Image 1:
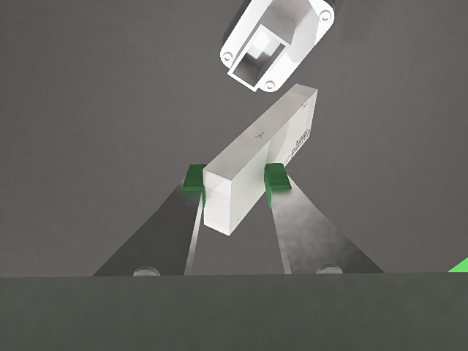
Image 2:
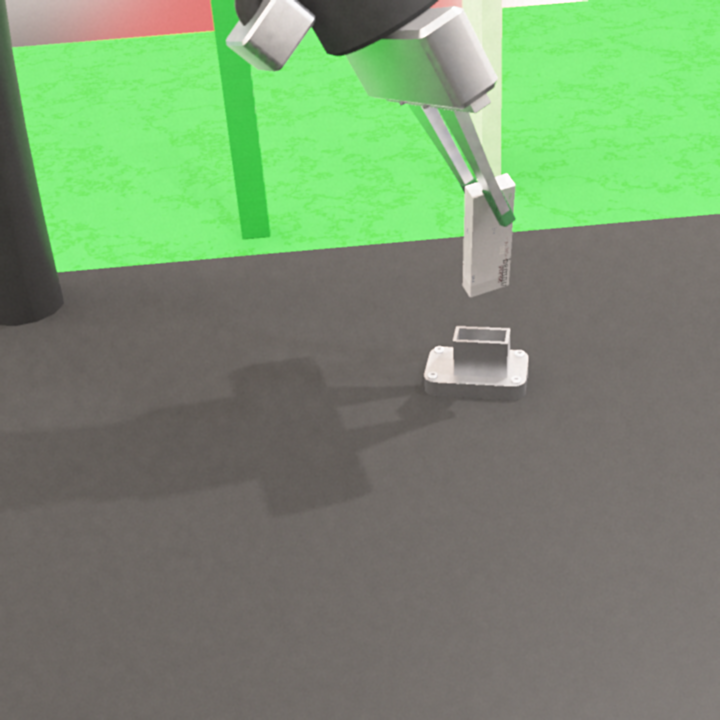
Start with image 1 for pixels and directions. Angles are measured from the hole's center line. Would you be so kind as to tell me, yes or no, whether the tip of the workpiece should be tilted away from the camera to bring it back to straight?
No

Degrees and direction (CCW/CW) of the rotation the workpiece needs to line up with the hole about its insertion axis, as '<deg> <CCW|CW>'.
31 CW

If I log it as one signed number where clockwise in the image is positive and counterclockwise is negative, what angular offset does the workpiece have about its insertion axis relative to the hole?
-31°

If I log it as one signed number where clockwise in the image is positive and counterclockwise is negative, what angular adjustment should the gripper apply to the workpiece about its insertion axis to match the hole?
31°

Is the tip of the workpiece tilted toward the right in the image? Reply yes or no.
yes

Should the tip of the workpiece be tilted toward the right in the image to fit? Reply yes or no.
no

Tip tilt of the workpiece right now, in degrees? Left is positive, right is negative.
-18°

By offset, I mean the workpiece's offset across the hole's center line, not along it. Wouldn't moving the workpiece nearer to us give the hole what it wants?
Yes

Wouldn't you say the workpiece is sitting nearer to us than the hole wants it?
No

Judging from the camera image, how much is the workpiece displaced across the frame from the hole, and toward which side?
28.2 mm toward the right

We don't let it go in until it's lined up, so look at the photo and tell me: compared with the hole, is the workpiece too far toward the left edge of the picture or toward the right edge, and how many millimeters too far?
Toward the right edge, 28.2 mm
